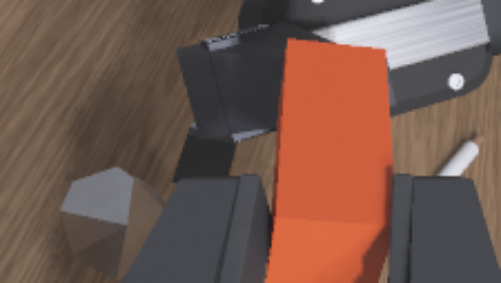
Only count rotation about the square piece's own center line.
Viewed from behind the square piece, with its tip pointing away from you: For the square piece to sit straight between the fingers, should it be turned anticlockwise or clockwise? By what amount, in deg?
anticlockwise, 13°
